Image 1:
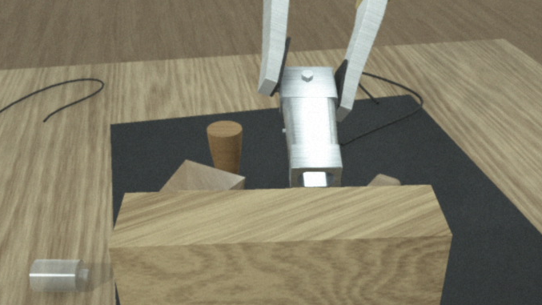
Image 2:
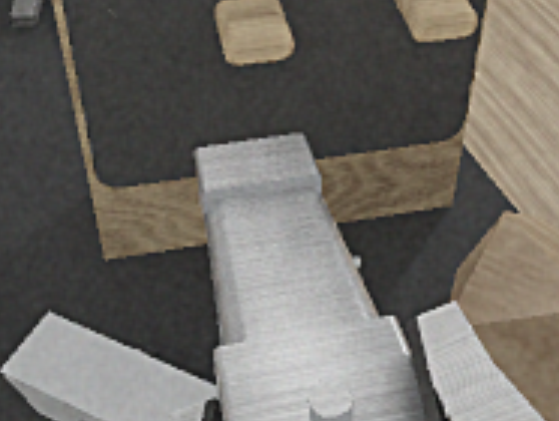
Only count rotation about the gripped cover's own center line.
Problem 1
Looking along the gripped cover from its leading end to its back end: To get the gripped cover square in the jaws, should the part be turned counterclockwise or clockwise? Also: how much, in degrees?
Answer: Clockwise, 21 degrees

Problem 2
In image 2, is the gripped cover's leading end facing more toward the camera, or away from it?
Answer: Away

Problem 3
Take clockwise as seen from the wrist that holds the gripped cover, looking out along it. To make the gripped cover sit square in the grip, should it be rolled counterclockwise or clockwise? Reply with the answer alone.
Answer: Counterclockwise

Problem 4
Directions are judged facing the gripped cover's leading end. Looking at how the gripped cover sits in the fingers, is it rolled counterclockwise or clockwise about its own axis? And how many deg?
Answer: Counterclockwise, 21 degrees
